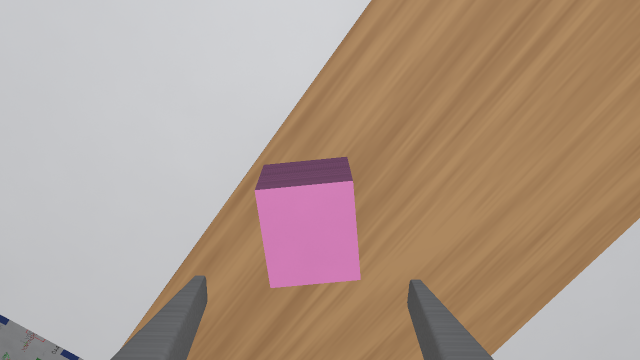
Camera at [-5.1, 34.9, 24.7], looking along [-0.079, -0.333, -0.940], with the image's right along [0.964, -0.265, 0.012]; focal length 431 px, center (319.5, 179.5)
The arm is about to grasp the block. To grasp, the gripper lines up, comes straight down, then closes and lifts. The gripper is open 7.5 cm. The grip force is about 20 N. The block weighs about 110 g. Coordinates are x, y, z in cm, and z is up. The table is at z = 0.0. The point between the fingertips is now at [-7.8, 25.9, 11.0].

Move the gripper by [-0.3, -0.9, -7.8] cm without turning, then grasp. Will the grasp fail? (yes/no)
no

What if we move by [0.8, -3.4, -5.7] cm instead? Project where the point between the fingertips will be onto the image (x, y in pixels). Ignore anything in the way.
[342, 276]

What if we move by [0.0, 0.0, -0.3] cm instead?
[308, 285]

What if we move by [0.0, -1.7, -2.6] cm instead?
[319, 287]

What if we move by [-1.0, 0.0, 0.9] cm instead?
[281, 311]
